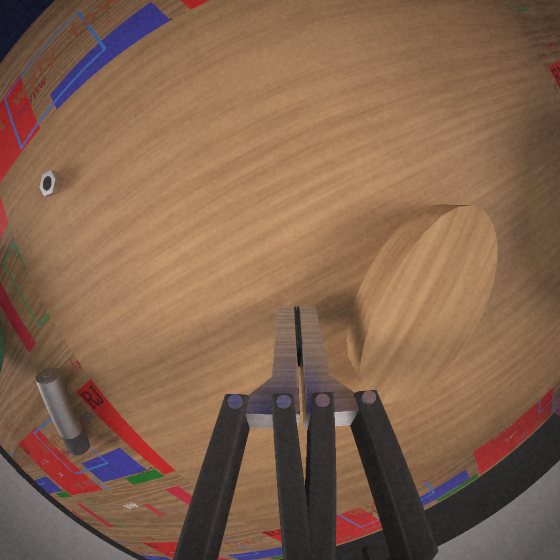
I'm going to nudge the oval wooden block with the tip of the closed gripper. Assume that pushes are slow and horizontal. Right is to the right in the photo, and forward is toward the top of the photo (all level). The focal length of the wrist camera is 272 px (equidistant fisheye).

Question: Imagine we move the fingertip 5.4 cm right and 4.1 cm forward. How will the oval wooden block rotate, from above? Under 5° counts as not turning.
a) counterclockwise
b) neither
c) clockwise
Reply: c

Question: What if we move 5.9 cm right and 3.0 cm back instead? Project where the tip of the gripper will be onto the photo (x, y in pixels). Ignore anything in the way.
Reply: [407, 367]

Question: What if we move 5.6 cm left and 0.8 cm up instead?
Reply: [167, 322]

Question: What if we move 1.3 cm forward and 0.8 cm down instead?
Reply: [295, 283]

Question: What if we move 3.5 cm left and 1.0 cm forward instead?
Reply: [216, 295]
